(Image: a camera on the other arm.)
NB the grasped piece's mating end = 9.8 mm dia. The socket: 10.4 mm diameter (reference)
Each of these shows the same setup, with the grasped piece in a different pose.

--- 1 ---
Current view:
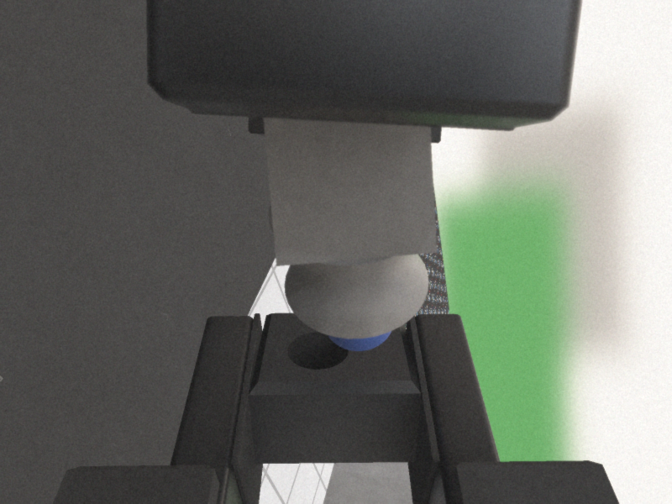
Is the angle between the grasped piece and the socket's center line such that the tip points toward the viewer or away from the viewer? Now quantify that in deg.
19° away

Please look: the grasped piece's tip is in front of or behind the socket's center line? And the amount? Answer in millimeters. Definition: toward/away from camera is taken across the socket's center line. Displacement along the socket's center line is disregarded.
9.1 mm in front

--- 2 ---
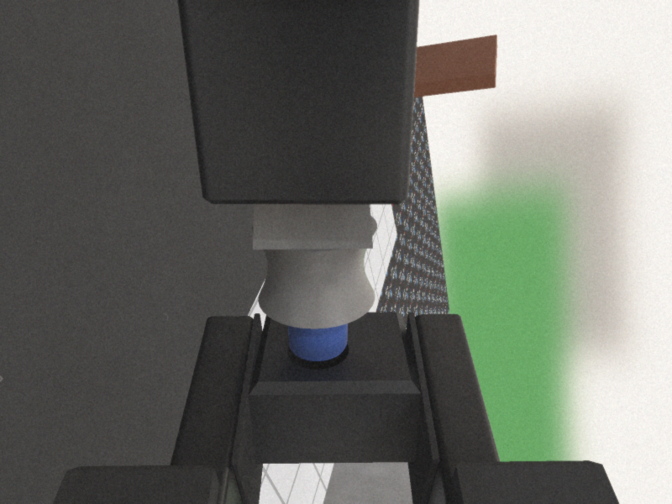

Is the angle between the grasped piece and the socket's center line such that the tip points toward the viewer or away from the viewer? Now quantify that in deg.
0°

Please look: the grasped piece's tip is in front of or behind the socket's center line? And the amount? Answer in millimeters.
0.0 mm

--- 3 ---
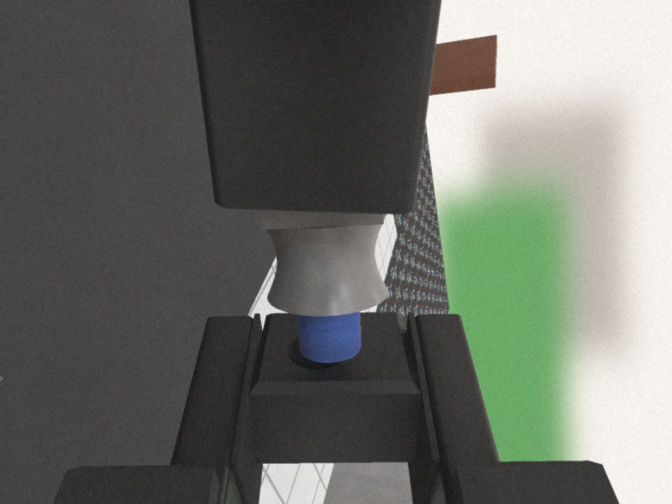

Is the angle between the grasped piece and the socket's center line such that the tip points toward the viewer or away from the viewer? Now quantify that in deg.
11° toward

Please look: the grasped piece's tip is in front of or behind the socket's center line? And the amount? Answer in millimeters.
4.1 mm in front
